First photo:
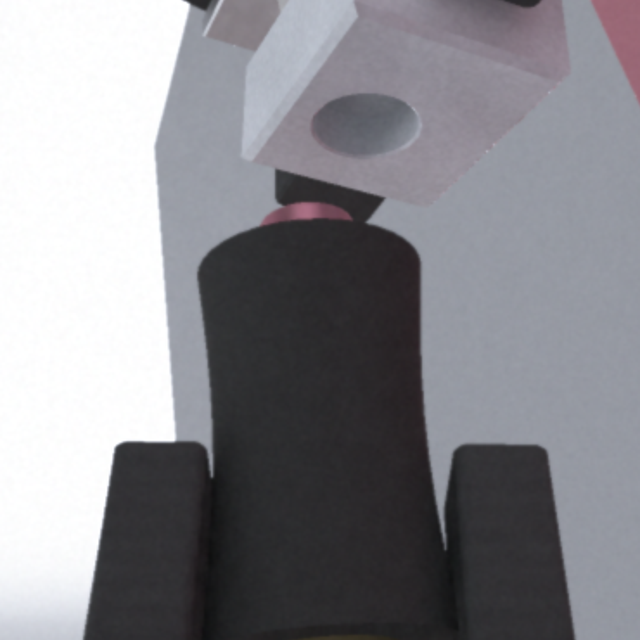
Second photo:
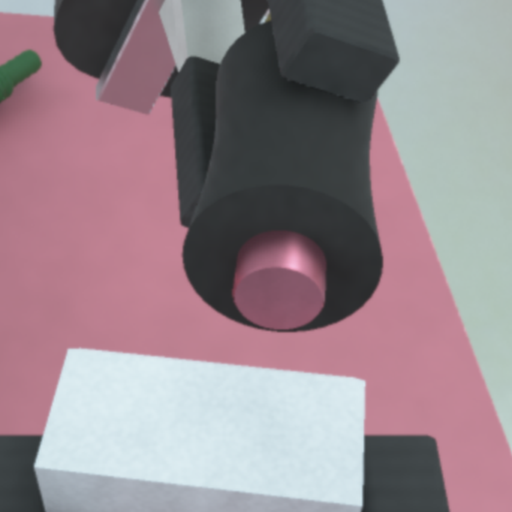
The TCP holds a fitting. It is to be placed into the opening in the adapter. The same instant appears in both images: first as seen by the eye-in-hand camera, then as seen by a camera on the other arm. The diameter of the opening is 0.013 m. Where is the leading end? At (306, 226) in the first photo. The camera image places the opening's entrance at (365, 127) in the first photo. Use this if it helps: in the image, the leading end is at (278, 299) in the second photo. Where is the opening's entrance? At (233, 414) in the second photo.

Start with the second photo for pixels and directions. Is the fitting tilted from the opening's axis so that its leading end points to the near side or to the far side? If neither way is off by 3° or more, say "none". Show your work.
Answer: Leading end at (278, 299)
30 mm back along its center line: (290, 153)
If it were straight, that would be at (294, 142)
The difference has a component of 11.5 px to the far side
At about 5.32 px/mm, that's 11.5 / 5.32 = 2.2 mm
Its back end leans asin(2.2 / 30) = 4° that way, so its leading end points to the near side
So: Near side
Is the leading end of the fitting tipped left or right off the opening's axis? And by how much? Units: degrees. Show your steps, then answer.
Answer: Leading end at (278, 299)
30 mm back along its center line: (290, 153)
If it were straight, that would be at (294, 142)
The difference has a component of 2.5 px left
At about 6.91 px/mm, that's 2.5 / 6.91 = 0.4 mm
Its back end leans asin(0.4 / 30) = 1° that way, so its leading end points right
So: 1° right
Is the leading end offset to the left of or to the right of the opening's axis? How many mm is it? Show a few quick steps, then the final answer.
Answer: Leading end at (278, 299), opening at (233, 414)
Gap along the axis ≈ 13.5 mm
Pushed straight in, it lands at (268, 389)
Its miss has a component of 32.3 px right
Scale that way ≈ 8.64 px/mm
Offset = 32.3 / 8.64 = 3.7 mm
So: 3.7 mm right
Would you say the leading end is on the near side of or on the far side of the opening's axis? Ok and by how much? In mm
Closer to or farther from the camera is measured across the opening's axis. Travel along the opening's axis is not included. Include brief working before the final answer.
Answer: The second photo: leading end at (278, 299), opening at (233, 414)
The first photo: leading end at (306, 226), opening at (365, 127)
Let g be the gap along the axis, d the offset away from the second photo's camera, and s the offset to the right in the second photo
s ≈ 3.7 mm
In the second photo it looks 14.7 mm out along the axis: 0.83 g - 0.55 d + 0.01 s = 14.7
In the first photo it looks -7.1 mm across the axis (right is positive): 0.9 d - 0.43 s = -7.1
Solving: g = 13.6 mm, d = -6.1 mm
So: 6.1 mm to the near side
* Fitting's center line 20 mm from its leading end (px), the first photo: (316, 385)
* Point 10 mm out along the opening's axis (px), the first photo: (366, 196)
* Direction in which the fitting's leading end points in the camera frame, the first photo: [-0.06, -0.88, 0.47]
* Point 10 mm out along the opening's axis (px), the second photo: (242, 348)
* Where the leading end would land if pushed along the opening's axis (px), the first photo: (308, 132)
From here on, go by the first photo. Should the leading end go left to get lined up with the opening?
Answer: No
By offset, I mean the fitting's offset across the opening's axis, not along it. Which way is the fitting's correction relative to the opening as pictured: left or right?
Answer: Right
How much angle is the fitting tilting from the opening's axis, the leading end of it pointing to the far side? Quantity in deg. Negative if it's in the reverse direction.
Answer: -1
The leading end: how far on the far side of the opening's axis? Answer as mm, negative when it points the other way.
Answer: +1.0
